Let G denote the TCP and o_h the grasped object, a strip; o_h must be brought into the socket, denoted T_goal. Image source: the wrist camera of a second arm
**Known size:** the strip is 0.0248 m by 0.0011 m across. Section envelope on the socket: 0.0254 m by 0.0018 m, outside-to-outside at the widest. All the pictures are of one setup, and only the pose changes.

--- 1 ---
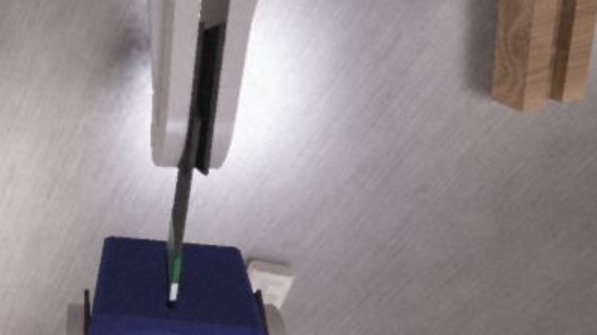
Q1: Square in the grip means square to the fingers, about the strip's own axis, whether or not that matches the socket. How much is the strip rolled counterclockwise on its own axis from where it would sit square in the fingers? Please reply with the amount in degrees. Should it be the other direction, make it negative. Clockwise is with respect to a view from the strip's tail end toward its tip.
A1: -6.6
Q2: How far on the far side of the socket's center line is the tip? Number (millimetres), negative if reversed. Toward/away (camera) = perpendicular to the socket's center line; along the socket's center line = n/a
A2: -0.1
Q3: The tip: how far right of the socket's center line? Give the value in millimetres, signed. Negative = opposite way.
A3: 0.0
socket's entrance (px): (169, 277)

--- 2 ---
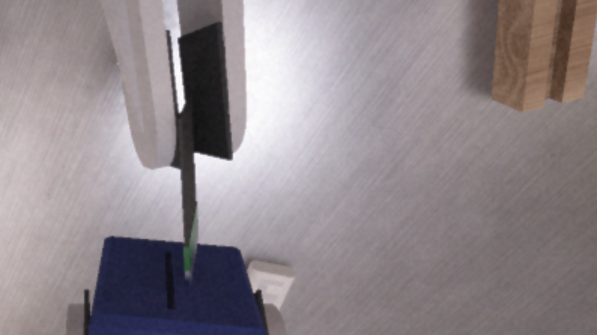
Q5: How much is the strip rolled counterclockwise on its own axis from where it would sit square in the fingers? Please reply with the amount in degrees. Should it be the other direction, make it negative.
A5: -26.7
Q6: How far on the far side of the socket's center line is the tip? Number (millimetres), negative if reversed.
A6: 8.2
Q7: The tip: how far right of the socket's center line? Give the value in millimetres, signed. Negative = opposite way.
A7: 4.7
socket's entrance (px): (169, 277)

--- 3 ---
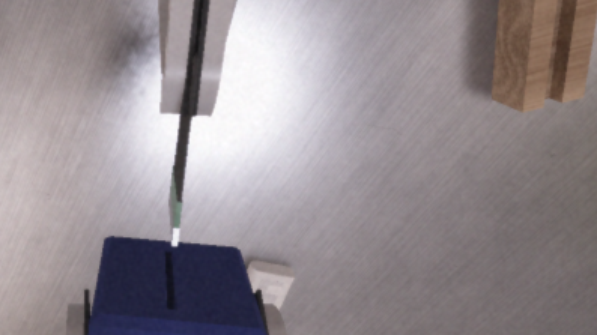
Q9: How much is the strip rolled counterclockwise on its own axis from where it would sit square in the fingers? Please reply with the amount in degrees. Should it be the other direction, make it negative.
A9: 0.0
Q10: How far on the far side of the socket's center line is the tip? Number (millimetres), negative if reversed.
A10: 7.2
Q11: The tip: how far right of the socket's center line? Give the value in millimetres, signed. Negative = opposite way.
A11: -1.2
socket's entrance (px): (169, 277)

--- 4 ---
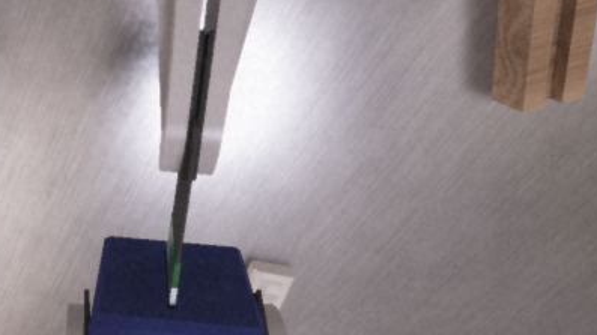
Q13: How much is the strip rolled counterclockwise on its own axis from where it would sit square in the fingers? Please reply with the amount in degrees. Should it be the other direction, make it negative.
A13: 0.0
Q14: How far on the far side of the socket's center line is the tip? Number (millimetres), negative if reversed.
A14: 0.0
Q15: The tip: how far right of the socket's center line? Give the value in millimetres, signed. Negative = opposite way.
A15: 0.0
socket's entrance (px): (169, 277)
